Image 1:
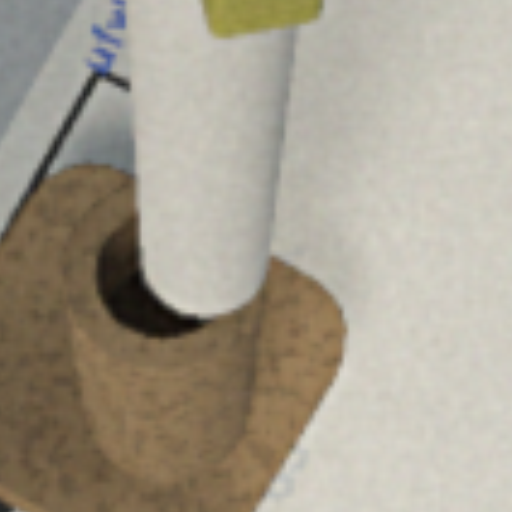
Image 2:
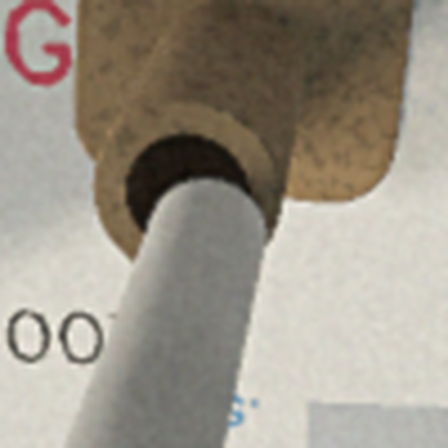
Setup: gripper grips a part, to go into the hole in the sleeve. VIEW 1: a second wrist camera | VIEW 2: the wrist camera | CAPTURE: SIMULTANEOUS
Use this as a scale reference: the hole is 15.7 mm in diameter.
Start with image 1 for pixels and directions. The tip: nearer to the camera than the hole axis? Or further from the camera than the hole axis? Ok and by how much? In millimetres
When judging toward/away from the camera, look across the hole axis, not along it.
0.9 mm further
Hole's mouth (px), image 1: [163, 273]
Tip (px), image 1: [205, 254]
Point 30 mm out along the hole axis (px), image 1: [160, 177]
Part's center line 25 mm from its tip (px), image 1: [207, 172]
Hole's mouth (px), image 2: [187, 194]
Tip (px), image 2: [208, 235]
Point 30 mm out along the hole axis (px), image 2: [158, 280]
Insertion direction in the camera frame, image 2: [0.00, -0.44, 0.90]
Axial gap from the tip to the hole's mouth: 4.0 mm
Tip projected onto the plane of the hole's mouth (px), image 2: [211, 225]
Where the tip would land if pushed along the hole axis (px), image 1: [205, 266]
